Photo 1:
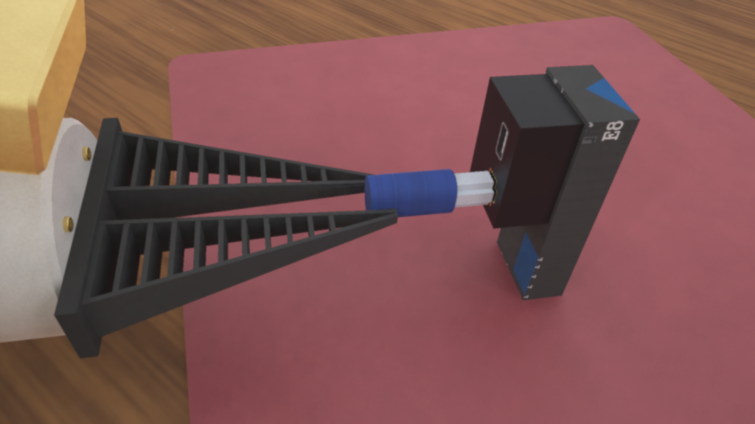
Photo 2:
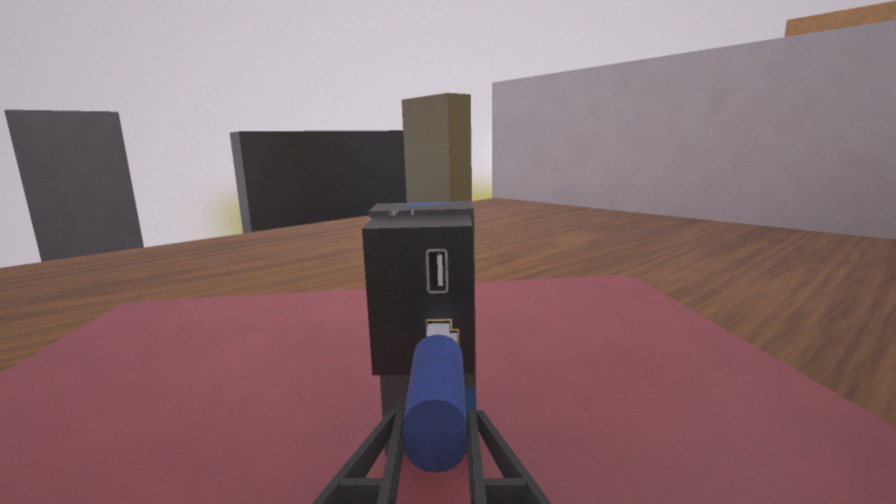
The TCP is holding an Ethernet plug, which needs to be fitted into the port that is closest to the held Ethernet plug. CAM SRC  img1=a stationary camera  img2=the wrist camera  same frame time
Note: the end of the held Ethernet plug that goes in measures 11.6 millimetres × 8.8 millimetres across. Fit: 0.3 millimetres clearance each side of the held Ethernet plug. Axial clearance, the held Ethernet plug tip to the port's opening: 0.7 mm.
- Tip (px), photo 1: (488, 187)
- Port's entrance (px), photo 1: (490, 187)
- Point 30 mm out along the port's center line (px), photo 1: (415, 193)
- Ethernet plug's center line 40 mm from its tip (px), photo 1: (387, 196)
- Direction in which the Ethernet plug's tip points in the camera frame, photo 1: [0.98, -0.09, 0.17]
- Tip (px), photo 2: (439, 340)
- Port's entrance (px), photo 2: (439, 338)
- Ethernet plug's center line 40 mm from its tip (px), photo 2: (436, 415)
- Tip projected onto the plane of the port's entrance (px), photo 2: (439, 339)
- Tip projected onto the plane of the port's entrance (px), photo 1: (490, 187)
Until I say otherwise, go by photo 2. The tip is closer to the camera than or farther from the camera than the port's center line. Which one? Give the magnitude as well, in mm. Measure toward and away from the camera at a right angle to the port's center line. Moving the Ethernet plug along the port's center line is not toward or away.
Farther, 0.3 mm
